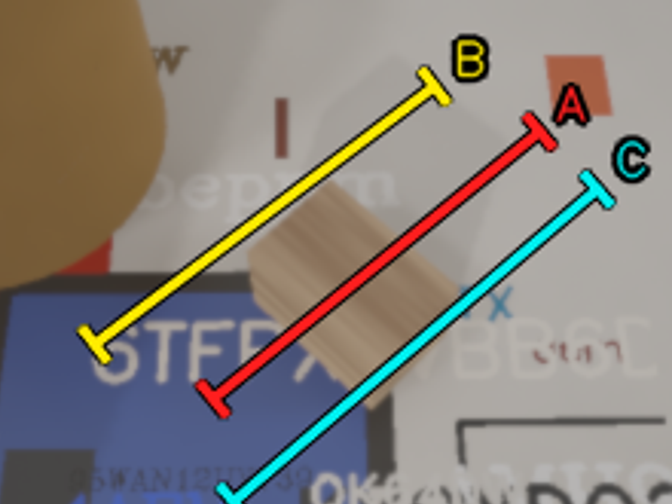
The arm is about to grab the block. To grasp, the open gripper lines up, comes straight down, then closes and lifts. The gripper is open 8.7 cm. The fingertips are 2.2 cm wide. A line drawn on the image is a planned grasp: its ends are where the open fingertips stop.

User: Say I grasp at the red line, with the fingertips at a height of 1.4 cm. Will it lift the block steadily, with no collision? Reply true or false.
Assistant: true
